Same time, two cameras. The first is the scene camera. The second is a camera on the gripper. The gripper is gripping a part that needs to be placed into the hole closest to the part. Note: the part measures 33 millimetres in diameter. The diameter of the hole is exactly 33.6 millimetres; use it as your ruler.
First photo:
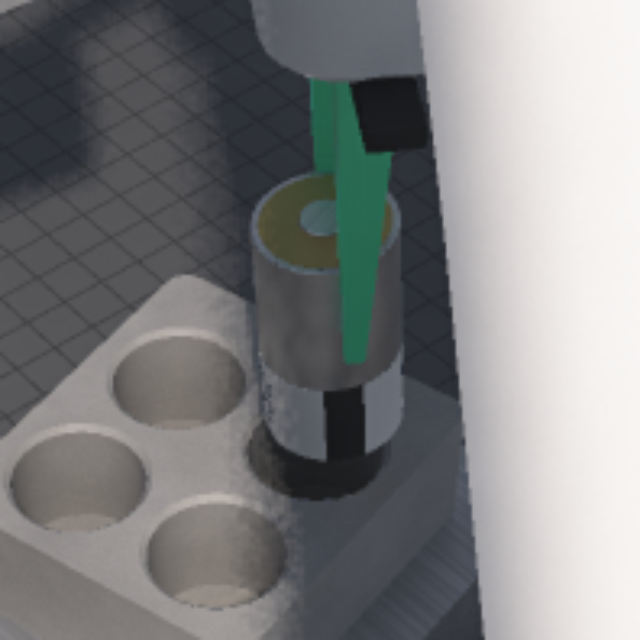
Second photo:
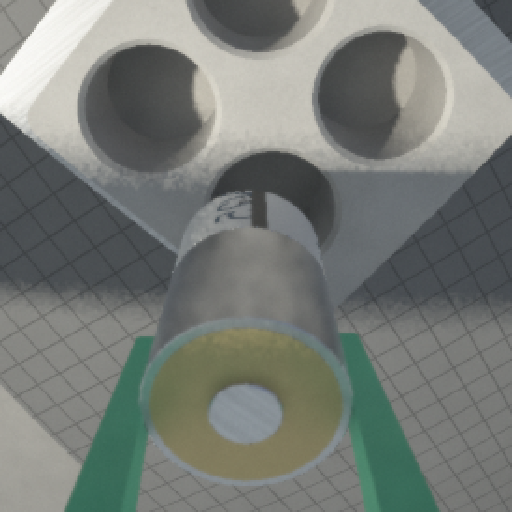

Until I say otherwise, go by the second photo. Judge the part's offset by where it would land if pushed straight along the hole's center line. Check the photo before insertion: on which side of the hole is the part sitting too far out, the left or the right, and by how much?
The left, 6.5 mm
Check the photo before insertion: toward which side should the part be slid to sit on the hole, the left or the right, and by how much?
The right, 6.5 mm
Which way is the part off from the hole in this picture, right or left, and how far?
Left, 6.5 mm
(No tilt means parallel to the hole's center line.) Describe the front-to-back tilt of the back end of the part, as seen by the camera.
Leaning toward the camera
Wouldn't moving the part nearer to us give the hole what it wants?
Yes
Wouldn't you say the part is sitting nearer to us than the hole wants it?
No
